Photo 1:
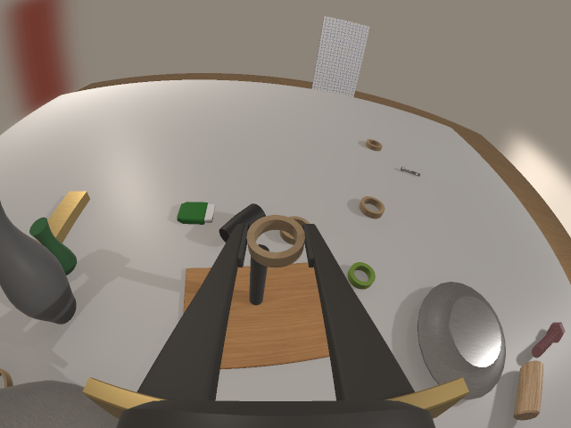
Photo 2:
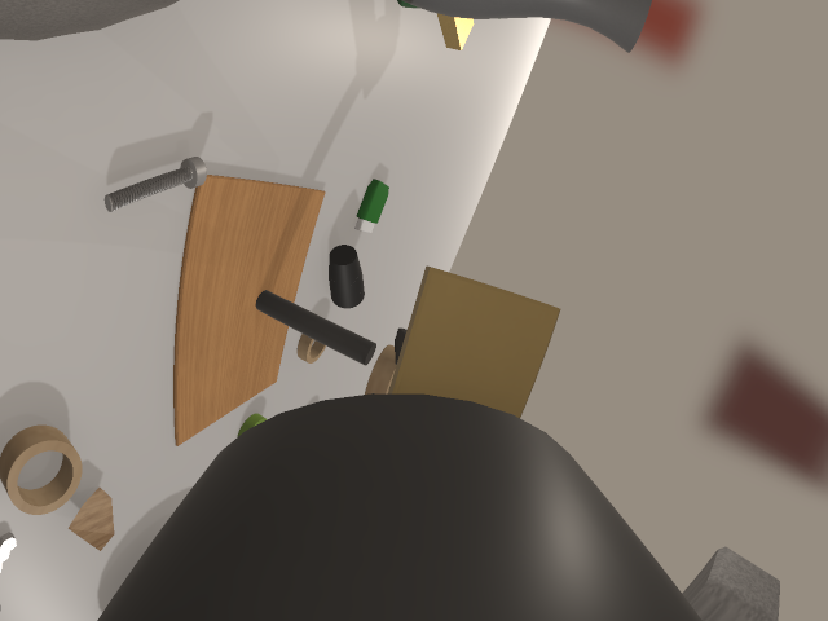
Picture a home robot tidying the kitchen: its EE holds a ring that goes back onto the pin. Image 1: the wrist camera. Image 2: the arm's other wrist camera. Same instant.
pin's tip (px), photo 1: (260, 251)
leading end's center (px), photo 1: (275, 244)
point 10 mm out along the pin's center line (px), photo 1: (261, 240)
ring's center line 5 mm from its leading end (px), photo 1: (275, 239)
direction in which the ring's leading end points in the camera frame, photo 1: [0.00, 0.71, 0.71]
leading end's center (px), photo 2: (378, 377)
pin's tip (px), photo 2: (370, 354)
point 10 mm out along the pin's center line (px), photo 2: (391, 364)
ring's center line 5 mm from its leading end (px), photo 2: (388, 381)
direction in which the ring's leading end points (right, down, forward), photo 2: [-0.93, -0.31, 0.21]
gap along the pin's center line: 6.7 mm
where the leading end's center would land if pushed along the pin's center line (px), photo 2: (364, 371)
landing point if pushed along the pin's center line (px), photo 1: (274, 252)

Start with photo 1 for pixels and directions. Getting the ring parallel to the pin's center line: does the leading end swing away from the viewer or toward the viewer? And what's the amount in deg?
toward, 1 deg

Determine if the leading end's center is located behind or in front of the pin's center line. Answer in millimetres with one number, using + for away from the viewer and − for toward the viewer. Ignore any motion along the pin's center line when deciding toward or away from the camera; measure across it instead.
0.9

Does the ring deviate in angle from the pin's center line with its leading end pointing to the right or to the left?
right

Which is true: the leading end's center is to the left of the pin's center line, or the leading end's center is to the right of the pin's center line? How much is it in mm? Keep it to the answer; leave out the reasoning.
right, 8.2 mm

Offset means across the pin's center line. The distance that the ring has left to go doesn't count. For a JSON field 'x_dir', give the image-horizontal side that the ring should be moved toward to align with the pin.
left

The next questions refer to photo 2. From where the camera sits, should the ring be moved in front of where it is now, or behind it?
in front

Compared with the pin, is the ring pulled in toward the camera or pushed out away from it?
Pushed out
